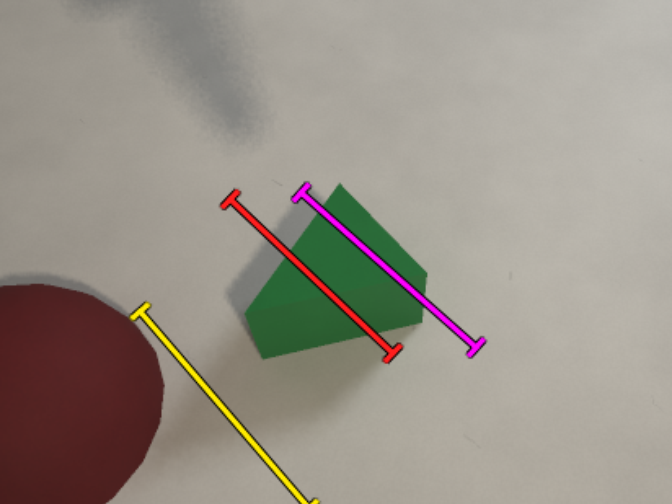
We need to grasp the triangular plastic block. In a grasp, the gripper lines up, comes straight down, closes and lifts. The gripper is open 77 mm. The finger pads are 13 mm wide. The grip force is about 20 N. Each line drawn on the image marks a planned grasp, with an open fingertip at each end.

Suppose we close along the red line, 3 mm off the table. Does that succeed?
Yes.
